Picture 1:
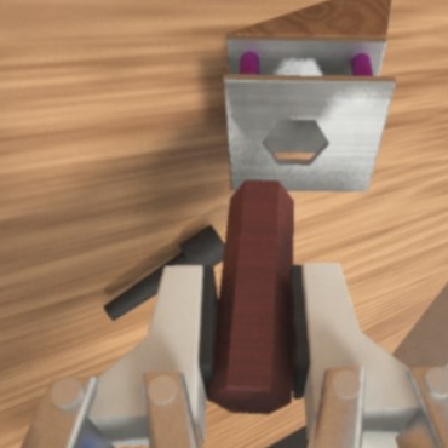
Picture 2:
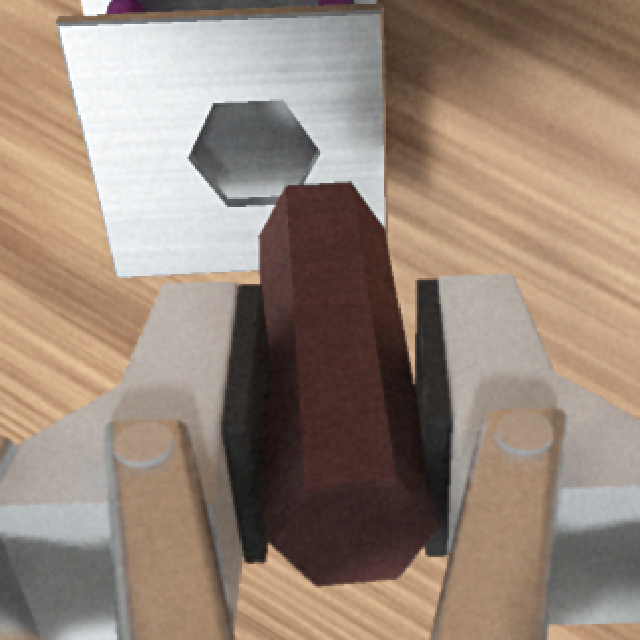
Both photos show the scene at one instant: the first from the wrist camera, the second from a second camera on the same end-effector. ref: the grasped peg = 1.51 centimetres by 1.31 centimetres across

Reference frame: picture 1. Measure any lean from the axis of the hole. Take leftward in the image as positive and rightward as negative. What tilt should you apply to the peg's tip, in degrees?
2°

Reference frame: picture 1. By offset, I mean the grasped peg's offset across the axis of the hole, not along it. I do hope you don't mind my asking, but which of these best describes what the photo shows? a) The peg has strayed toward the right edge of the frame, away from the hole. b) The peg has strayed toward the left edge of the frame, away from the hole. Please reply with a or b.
b

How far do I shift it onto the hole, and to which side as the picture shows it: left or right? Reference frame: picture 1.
8.4 mm to the right

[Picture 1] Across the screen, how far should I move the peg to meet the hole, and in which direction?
8.4 mm to the right
